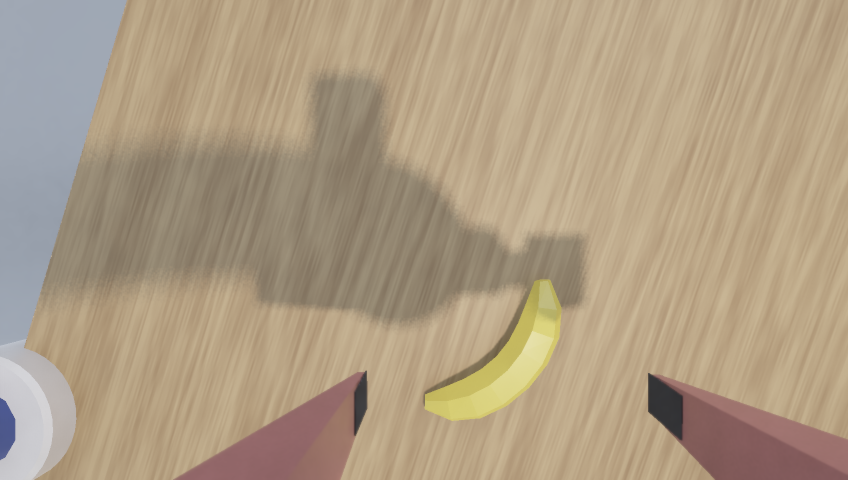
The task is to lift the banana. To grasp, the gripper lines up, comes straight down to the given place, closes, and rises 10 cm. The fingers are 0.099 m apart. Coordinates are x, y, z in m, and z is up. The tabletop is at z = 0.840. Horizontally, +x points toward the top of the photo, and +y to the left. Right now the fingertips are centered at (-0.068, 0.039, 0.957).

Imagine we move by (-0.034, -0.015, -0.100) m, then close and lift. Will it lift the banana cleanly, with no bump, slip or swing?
No

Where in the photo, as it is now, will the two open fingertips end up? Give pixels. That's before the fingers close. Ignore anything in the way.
(420, 384) and (590, 385)

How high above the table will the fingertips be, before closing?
0.016 m
